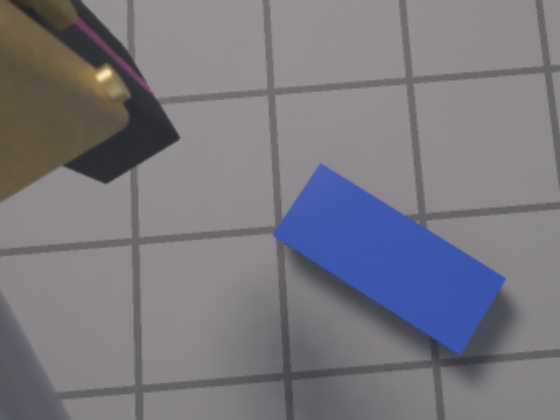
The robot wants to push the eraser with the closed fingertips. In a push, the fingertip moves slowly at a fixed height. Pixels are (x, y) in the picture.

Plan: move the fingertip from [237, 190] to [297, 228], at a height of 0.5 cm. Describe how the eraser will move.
It slides along with almost no turn.
